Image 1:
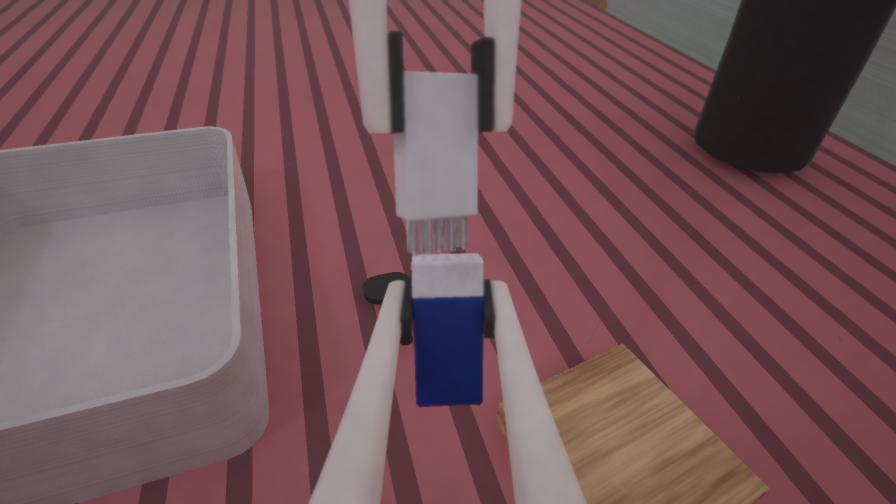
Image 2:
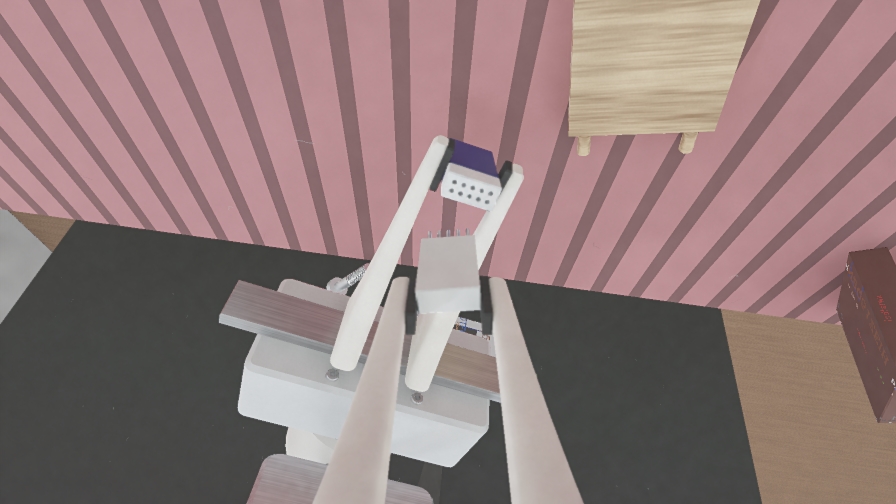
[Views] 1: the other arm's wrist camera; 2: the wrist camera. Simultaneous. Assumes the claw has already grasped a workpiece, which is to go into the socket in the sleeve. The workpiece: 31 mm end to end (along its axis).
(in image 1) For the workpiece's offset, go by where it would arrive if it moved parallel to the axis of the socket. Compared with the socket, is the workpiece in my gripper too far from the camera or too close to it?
It's too close to the camera.
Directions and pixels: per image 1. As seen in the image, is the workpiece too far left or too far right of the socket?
Too far left
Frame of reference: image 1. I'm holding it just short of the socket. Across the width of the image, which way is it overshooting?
To the left.
